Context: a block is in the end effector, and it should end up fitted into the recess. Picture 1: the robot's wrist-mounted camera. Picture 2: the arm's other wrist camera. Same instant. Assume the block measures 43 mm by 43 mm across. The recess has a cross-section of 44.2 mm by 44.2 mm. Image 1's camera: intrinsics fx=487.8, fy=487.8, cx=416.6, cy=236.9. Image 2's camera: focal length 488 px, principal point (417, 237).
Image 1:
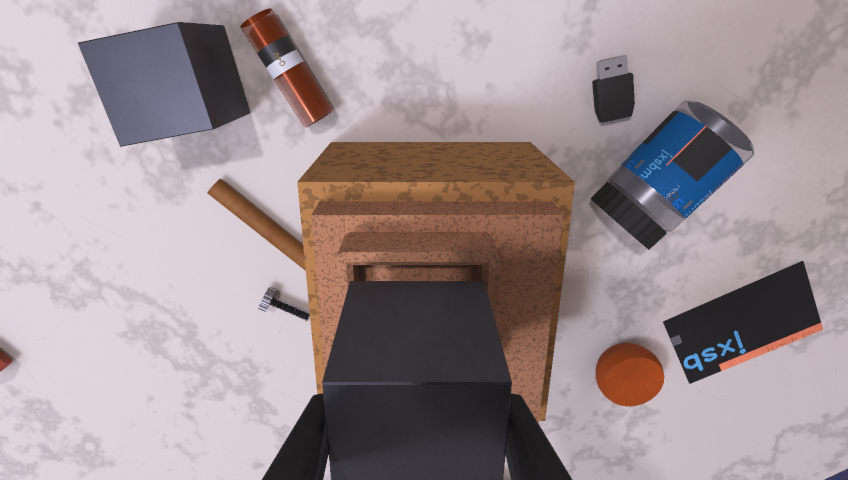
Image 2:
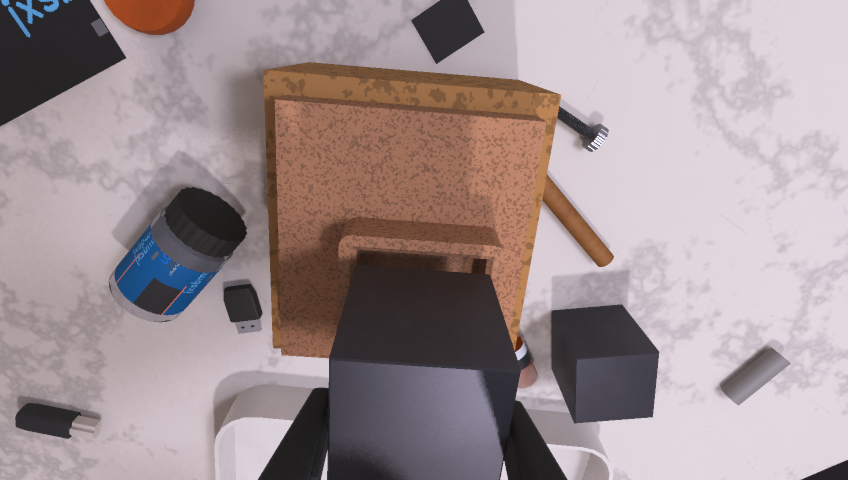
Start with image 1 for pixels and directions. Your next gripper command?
It's lined up and straight, so guide it straight in.
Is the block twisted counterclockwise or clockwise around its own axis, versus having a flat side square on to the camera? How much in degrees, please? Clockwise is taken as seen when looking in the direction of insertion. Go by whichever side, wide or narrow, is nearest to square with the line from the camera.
0.0°
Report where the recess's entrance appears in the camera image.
(417, 323)
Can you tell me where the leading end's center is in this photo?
(417, 337)
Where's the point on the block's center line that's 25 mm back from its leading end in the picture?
(417, 386)
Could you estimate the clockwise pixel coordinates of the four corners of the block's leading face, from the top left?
(351, 281), (482, 281), (476, 387), (357, 387)
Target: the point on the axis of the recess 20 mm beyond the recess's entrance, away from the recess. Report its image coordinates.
(417, 358)
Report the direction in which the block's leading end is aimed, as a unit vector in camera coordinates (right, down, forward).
[0.00, -0.38, 0.93]
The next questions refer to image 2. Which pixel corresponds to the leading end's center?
(417, 327)
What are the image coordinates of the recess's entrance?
(416, 314)
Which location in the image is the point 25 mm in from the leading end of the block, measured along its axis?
(417, 373)
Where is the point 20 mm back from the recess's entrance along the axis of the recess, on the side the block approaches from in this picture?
(416, 347)
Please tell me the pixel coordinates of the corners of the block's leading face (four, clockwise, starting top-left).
(356, 265), (488, 274), (472, 382), (352, 374)
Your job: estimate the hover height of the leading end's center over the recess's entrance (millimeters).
8.4
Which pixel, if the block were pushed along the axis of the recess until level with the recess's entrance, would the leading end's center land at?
(417, 314)
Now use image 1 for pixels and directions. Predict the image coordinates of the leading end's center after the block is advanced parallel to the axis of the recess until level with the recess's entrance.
(417, 323)
